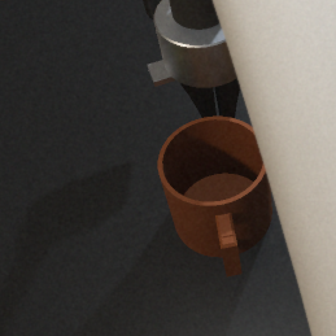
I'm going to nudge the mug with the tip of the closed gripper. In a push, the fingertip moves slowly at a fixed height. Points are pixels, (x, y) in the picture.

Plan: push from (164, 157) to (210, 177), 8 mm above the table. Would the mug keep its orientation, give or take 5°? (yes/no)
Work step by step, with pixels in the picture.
In the picture, it goes mostly right.
The center of mass is at (220, 198). Projected to the push's height, it's at (223, 213).
The push's line passes above the center of mass.
Pushing right, above the center of mass, turns it clockwise.
Answer: no
